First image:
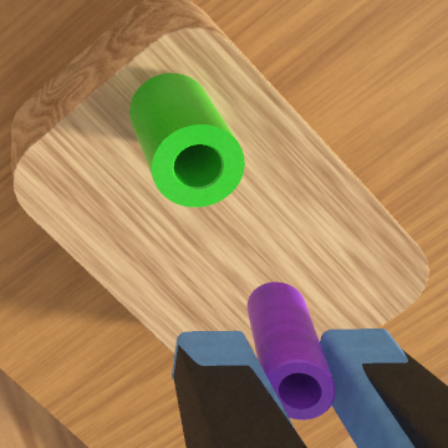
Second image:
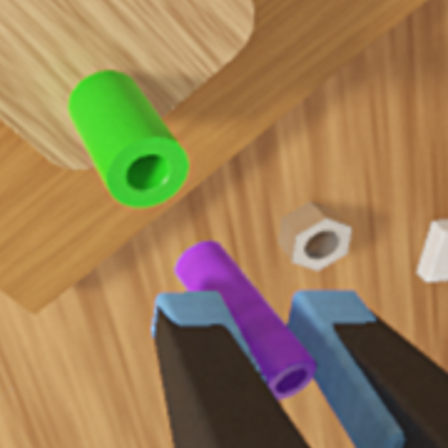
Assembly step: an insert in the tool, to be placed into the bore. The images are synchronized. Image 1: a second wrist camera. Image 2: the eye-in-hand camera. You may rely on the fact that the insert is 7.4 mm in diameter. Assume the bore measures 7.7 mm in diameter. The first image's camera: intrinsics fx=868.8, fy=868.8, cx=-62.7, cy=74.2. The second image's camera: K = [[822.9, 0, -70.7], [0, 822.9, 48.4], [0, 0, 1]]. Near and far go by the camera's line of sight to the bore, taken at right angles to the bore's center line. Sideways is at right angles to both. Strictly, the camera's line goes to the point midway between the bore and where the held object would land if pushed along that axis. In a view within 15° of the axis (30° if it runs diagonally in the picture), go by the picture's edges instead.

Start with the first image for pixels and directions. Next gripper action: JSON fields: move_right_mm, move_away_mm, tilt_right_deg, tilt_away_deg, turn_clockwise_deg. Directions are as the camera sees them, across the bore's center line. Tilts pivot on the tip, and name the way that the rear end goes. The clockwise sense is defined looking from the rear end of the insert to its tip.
{"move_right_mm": -0.7, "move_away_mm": -7.8, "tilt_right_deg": 6, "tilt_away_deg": 11, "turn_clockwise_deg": 0}

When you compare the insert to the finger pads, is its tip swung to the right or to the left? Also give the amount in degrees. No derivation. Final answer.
right, 16°

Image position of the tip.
[276, 307]

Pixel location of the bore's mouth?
[198, 166]

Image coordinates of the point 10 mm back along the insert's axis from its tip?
[287, 346]

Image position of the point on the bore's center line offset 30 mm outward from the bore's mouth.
[248, 266]

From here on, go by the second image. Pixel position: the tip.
[199, 260]

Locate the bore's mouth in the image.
[147, 173]

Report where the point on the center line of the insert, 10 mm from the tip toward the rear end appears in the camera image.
[242, 316]

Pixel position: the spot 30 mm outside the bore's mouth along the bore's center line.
[223, 294]

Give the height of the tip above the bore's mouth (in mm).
29.7 mm

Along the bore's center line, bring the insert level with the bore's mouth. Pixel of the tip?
[127, 144]

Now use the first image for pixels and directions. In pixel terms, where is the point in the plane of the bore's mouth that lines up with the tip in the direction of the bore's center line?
[221, 202]

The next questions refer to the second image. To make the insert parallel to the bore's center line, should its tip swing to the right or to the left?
right
